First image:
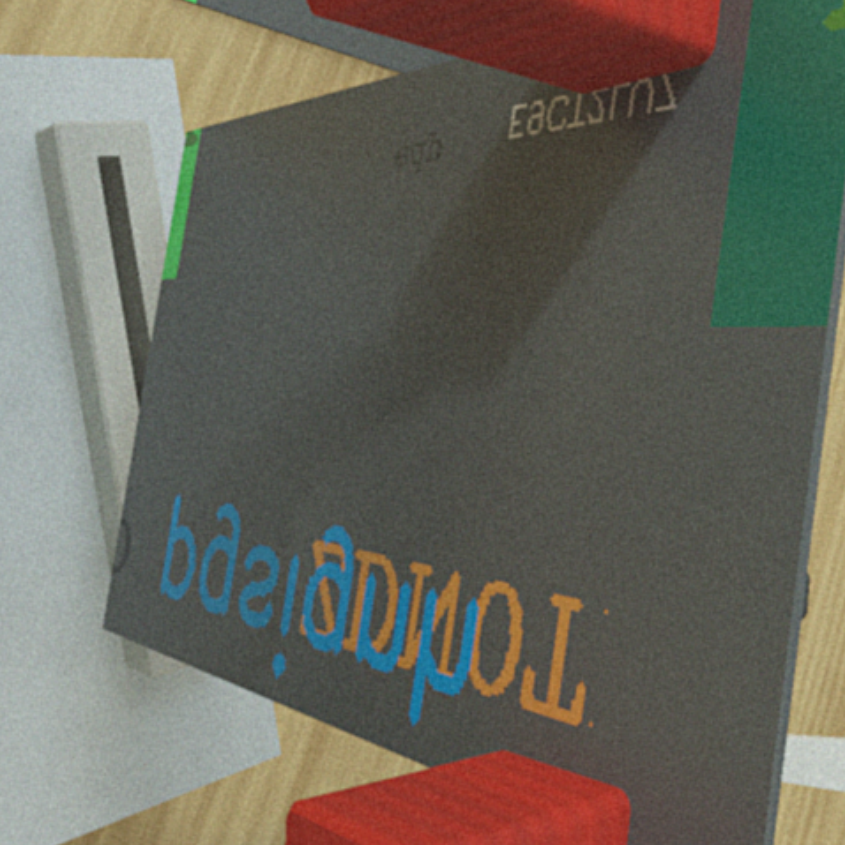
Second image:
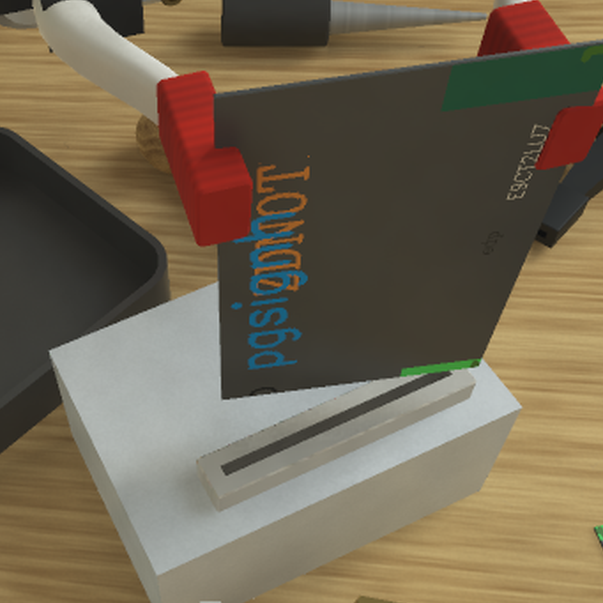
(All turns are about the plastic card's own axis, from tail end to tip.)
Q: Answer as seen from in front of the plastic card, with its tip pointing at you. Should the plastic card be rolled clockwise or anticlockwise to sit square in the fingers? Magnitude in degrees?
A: 8° clockwise
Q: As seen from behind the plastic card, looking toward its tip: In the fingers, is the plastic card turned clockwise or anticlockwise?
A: Clockwise
